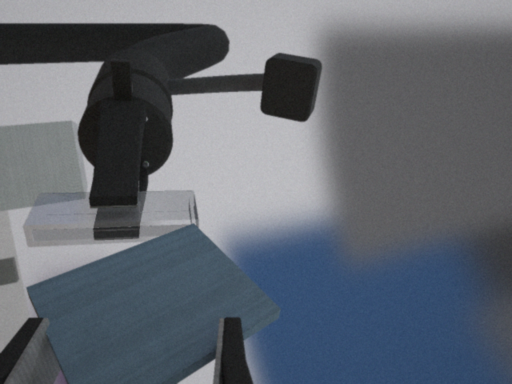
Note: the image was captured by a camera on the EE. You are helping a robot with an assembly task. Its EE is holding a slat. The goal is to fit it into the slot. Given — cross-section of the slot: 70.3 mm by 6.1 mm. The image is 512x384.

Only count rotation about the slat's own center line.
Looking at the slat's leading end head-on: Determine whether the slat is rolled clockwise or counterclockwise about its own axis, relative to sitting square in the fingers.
Counterclockwise
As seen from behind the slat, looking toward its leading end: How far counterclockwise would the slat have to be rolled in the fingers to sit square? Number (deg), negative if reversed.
9
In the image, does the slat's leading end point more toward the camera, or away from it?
Away
